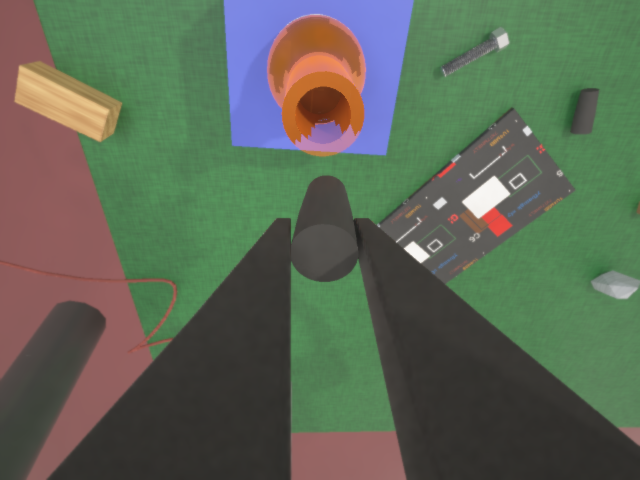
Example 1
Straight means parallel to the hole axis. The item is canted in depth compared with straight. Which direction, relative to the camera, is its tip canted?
Away from the camera
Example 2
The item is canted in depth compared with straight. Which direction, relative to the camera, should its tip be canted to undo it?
Toward the camera
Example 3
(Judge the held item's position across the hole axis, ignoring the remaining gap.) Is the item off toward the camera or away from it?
away
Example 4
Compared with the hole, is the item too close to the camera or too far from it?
Too far
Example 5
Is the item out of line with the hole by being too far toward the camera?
No
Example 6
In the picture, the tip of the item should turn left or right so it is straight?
left
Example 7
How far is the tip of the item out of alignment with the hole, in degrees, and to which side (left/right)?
3 degrees, right
